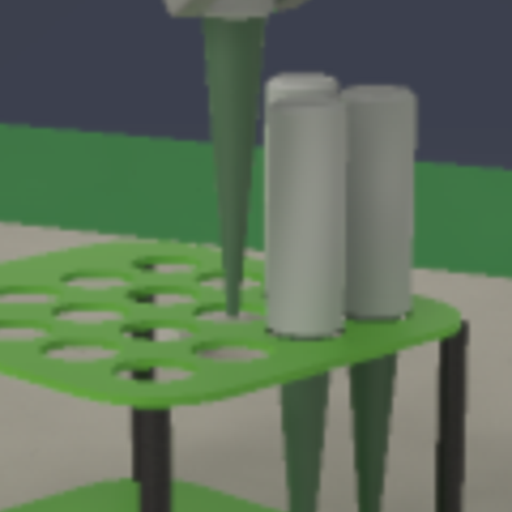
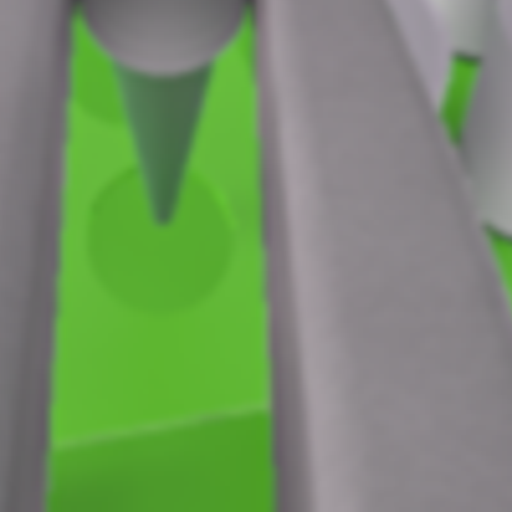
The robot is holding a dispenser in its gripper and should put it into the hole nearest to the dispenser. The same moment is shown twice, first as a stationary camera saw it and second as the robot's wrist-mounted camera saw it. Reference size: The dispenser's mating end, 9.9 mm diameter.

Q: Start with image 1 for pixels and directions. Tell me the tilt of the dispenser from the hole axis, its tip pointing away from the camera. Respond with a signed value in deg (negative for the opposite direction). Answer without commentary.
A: 0
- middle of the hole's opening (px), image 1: (232, 349)
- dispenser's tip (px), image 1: (233, 316)
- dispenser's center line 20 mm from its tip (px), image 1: (233, 192)
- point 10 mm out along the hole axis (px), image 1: (232, 288)
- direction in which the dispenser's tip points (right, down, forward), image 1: [-0.01, 0.97, 0.25]
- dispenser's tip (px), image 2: (163, 214)
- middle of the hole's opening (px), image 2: (159, 237)
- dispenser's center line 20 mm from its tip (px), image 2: (163, 132)
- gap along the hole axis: 5.4 mm
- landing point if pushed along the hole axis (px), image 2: (162, 234)
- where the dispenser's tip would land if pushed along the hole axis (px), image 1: (232, 348)
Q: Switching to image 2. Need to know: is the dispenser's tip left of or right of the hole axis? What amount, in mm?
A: 0.3 mm right
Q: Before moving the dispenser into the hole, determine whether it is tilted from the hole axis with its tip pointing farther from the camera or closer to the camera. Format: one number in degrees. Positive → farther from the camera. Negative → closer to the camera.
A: 0
